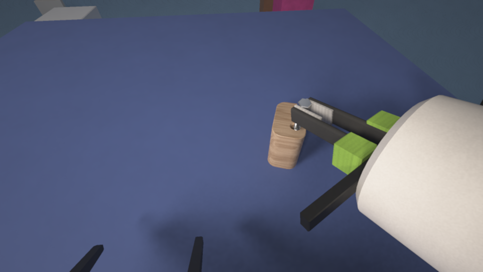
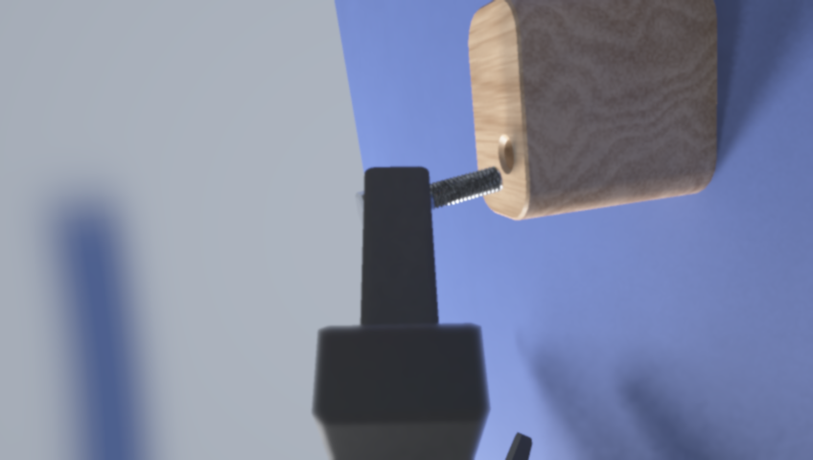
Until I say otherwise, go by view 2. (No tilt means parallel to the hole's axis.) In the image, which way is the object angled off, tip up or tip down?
Tip up

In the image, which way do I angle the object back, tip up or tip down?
Tip down

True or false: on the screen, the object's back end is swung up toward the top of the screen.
False

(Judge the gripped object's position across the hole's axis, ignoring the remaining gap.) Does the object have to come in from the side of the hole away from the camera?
No

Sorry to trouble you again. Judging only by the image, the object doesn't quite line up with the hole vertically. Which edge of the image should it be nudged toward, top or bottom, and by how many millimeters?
Top, 5.0 mm

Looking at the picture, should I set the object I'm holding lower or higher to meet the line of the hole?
higher
